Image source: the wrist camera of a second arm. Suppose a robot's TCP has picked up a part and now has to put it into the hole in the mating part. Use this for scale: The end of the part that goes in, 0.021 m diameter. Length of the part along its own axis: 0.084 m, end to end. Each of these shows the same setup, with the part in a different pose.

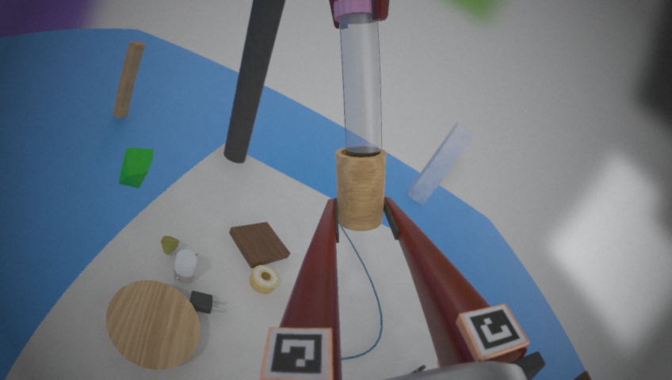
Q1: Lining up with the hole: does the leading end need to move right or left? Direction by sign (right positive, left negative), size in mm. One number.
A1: -1.8
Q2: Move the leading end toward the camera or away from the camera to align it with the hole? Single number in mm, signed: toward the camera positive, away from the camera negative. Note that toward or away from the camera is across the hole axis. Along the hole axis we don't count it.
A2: +1.6
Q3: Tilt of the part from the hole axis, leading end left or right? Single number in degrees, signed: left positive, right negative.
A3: -1
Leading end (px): (363, 150)
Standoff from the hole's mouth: 0.5 mm

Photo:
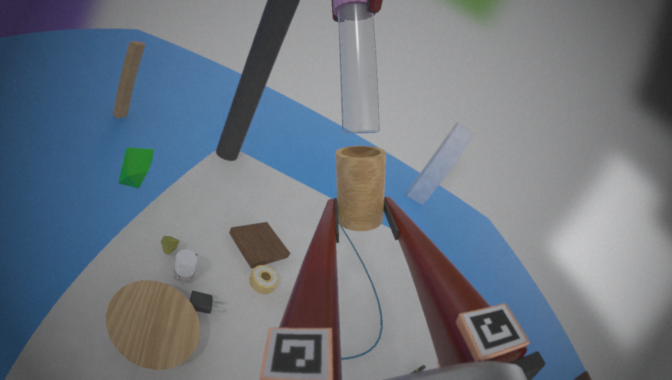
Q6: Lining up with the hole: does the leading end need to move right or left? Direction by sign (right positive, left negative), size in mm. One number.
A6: -0.2
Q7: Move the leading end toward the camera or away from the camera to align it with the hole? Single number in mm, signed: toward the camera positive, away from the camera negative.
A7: +0.5
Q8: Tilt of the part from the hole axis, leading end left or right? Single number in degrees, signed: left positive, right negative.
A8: -2
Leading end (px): (361, 132)
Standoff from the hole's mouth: 11.0 mm

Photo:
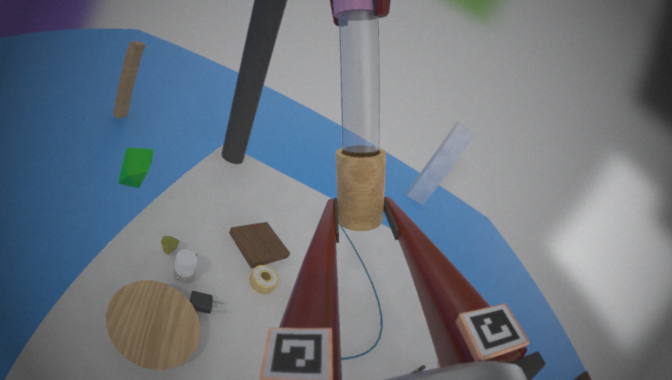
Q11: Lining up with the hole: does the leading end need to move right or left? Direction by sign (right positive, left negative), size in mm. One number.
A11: 0.0
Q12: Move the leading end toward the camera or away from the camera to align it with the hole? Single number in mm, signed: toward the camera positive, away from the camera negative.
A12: 0.0
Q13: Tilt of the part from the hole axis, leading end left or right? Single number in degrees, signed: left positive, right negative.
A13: 0
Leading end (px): (360, 149)
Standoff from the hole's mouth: 1.4 mm

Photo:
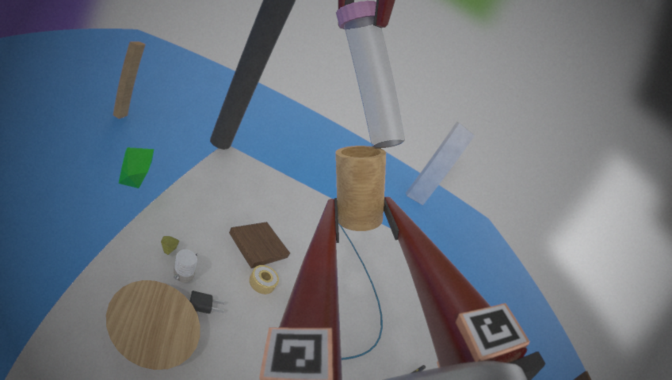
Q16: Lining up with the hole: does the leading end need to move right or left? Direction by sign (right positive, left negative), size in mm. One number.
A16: -16.2
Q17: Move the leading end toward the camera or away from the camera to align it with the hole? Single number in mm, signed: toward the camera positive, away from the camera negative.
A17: +12.6
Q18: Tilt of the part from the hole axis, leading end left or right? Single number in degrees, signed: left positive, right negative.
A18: -12
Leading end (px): (388, 143)
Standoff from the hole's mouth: 2.1 mm

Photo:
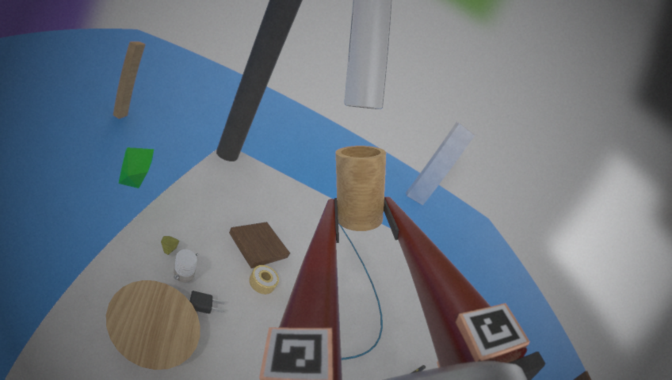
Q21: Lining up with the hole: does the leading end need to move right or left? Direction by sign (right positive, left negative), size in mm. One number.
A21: -1.5
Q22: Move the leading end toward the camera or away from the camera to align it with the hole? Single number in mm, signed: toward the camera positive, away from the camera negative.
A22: -1.6
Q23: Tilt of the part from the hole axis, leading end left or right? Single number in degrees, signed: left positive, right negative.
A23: +6
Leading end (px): (363, 107)
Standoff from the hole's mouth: 25.4 mm

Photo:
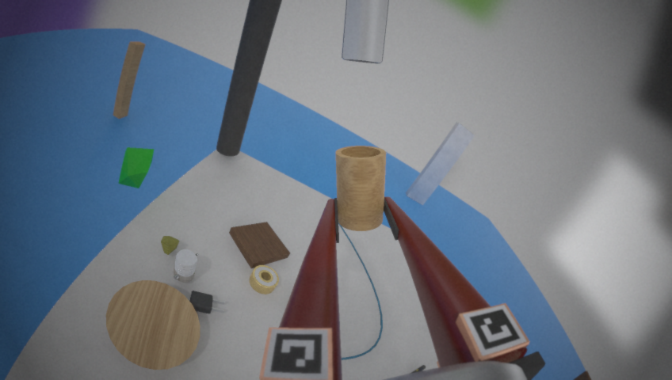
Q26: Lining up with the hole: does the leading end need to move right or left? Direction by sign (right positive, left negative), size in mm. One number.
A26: -1.0
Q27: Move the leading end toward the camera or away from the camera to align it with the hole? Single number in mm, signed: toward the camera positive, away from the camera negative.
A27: -6.5
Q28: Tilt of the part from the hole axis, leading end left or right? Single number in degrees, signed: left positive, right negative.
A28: +7
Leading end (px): (361, 61)
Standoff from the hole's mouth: 50.1 mm

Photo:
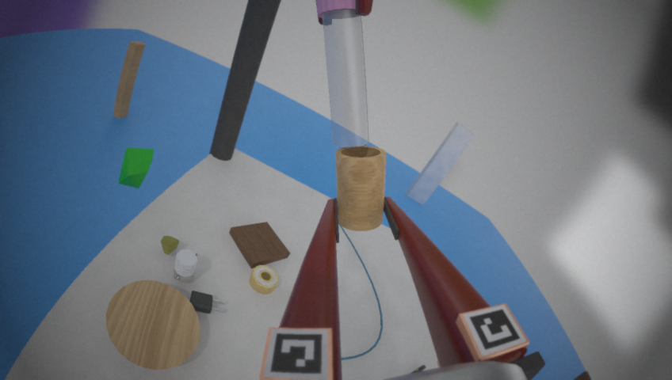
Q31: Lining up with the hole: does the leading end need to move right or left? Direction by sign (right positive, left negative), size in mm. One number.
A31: +5.5
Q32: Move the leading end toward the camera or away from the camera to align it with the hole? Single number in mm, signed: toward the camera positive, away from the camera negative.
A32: +5.5
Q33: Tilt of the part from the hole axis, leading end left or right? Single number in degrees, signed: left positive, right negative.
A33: -3
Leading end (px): (351, 144)
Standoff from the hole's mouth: 3.2 mm

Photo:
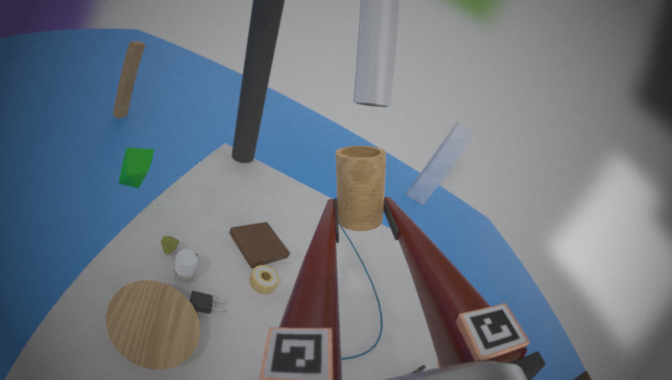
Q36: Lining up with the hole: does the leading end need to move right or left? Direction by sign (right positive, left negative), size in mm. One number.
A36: -6.2
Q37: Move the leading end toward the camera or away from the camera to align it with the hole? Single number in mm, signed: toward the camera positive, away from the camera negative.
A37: +5.3
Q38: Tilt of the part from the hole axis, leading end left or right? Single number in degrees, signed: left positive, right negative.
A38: +5
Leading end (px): (371, 104)
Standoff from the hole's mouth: 26.4 mm
